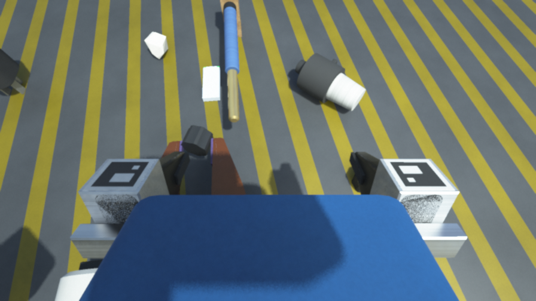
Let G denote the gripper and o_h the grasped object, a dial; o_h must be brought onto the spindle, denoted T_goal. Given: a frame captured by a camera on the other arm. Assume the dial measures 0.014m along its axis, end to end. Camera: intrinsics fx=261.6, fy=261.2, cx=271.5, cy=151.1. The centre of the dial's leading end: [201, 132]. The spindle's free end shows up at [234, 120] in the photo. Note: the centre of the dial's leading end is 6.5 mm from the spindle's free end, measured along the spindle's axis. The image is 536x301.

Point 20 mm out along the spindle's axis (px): [235, 144]
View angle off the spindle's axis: 56.5°
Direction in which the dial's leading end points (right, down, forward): [0.25, -0.86, 0.45]
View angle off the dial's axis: 64.7°
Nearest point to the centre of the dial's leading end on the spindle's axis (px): [234, 128]

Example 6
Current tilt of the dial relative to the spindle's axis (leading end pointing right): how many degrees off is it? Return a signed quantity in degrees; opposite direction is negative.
20.1

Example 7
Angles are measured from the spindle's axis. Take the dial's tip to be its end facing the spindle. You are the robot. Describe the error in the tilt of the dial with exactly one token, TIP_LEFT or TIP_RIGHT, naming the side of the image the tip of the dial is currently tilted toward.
TIP_RIGHT

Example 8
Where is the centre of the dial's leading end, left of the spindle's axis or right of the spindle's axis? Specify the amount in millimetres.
Left, 23 mm

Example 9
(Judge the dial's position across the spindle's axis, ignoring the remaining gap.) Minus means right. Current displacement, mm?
23 mm

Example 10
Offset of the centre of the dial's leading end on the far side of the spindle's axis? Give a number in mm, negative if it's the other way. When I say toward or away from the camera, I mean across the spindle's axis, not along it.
7

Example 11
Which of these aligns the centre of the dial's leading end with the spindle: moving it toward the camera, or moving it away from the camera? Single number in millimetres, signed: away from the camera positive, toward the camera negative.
-7
